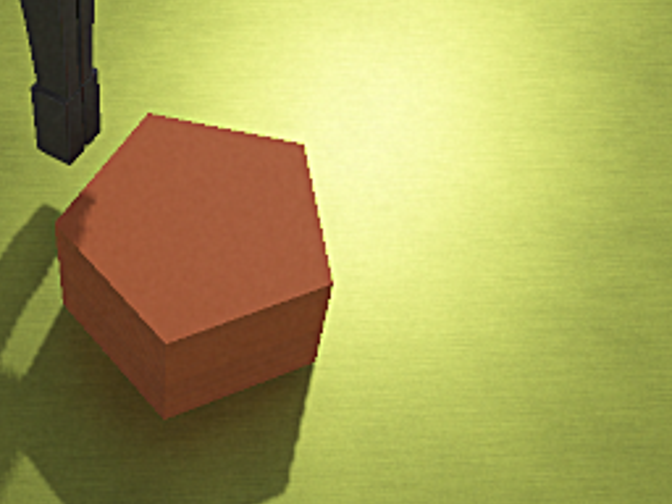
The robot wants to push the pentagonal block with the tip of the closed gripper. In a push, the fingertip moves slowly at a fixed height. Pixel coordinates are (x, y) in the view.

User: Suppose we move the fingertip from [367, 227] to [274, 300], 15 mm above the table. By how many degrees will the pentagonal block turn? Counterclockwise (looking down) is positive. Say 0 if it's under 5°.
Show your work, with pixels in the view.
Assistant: In the view, it goes mostly left.
The center of mass is at [198, 257]. Projected to the push's height, it's at [198, 265].
The push's line passes below the center of mass.
Pushing left, below the center of mass, turns it clockwise.
Answer: -26
